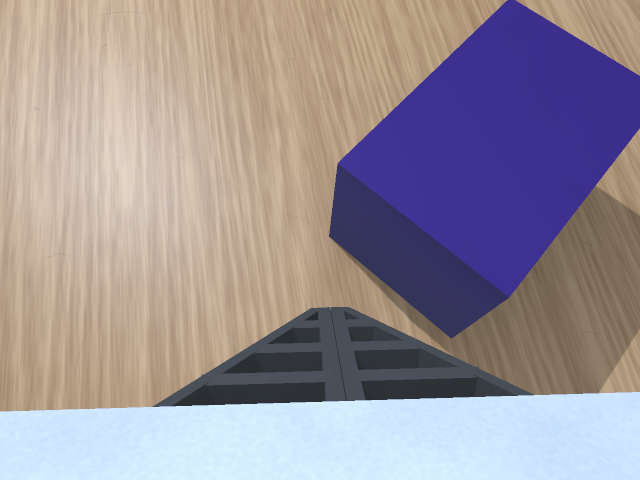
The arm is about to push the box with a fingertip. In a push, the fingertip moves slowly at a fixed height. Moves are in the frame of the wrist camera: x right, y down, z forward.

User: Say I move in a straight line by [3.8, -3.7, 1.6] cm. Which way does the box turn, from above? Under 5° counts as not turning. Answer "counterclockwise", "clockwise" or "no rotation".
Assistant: no rotation
